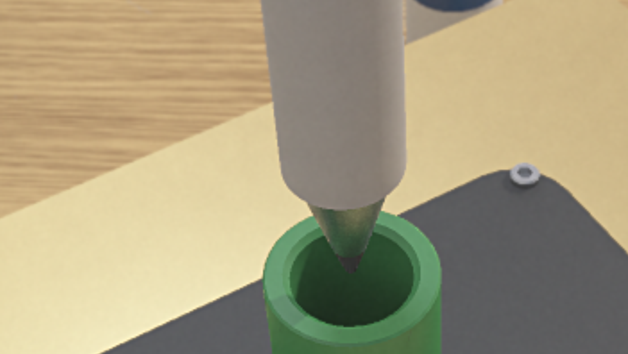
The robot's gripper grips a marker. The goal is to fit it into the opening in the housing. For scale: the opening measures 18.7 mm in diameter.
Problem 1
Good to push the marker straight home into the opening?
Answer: Yes. It's lined up and straight, so guide it straight in.

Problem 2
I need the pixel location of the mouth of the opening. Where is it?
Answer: [351, 272]

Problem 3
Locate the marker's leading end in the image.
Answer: [350, 268]

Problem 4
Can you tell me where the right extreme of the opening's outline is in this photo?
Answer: [413, 268]

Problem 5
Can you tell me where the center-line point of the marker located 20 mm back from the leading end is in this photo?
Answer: [344, 177]

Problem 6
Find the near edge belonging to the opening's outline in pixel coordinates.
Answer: [354, 322]

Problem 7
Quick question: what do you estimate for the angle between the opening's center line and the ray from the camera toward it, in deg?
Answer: 39

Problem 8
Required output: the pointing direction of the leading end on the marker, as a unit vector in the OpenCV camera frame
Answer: [0.08, 0.69, 0.72]

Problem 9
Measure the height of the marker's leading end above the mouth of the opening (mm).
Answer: 0.9

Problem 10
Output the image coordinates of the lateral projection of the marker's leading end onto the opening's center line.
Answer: [350, 268]

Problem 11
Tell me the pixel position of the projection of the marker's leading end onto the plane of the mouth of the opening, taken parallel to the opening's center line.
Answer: [351, 272]
